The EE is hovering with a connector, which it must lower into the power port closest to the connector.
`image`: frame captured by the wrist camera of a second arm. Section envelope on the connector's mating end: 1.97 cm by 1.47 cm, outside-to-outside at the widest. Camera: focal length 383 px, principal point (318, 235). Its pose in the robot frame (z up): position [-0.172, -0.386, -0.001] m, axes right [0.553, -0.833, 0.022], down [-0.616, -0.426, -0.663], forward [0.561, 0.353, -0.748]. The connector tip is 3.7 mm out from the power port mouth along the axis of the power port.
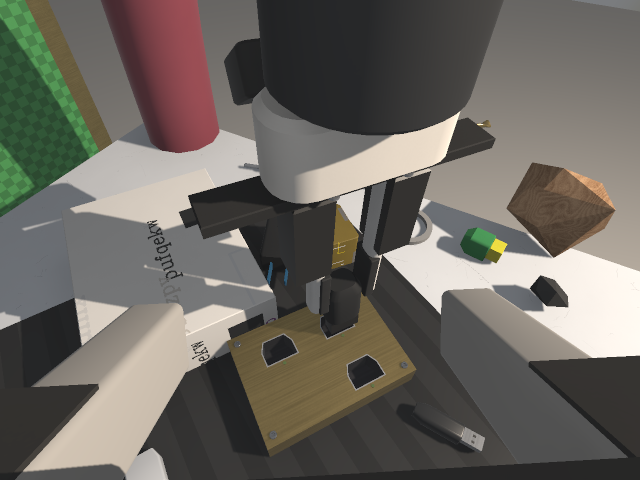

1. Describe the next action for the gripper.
Tilt the connector's tail end 3° right, pivoting on its tip. Move the connector 3 mm left and 1 mm closer to the camera. Then push it straight in.
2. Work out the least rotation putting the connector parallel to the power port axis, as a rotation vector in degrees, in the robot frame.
[3, 1, 0]
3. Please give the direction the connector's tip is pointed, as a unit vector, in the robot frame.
[0.02, -0.05, -1.00]
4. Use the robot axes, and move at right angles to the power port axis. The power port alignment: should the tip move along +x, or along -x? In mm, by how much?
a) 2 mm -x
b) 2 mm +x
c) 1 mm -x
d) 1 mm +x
a
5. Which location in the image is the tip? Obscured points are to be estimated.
(339, 319)
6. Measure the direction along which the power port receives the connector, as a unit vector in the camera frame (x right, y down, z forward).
[-0.02, 0.66, 0.75]
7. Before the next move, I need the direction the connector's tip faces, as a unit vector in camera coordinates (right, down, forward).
[0.03, 0.67, 0.74]
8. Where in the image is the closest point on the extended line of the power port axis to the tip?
(335, 319)
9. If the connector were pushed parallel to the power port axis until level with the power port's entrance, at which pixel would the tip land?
(339, 322)
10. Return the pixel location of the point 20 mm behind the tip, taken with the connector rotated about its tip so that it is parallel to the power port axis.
(341, 303)
